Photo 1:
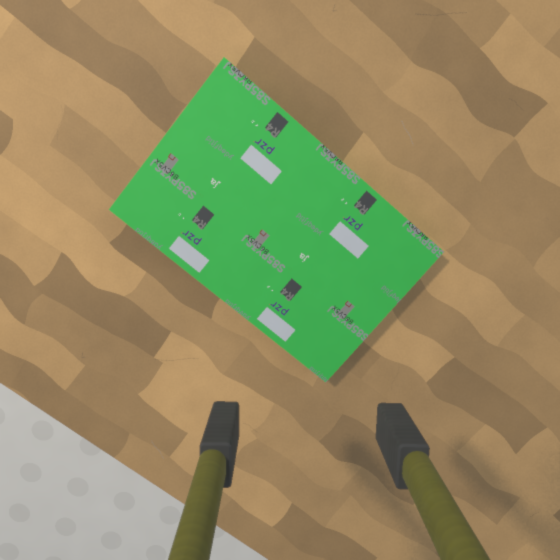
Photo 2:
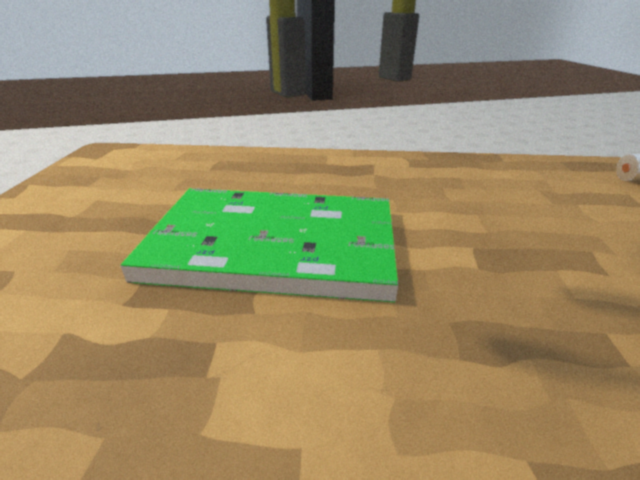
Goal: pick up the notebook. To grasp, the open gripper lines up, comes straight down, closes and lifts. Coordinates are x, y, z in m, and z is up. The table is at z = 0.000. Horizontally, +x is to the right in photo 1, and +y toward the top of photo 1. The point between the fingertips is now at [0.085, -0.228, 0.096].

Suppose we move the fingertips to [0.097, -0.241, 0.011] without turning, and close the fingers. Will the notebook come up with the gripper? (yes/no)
no

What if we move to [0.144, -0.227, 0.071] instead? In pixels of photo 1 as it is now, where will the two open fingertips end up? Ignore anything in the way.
[408, 381] and [521, 382]

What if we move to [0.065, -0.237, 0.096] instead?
[173, 447] and [309, 448]
